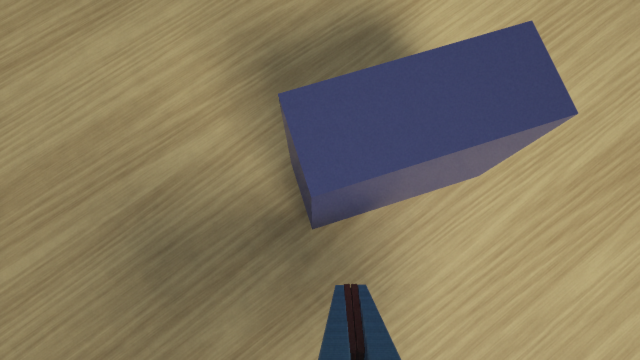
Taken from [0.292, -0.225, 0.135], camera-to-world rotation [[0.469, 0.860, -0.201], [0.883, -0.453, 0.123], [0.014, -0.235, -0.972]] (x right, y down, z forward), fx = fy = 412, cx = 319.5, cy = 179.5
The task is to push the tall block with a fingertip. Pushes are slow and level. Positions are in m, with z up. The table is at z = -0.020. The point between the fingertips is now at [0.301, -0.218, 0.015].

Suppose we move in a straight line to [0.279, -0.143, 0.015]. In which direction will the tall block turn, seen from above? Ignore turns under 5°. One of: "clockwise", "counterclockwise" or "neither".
counterclockwise

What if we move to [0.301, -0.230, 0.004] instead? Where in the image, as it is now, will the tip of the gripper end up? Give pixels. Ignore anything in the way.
[312, 313]

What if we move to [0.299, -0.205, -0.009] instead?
[373, 269]

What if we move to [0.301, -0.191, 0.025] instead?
[442, 247]

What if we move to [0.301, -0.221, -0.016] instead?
[336, 296]
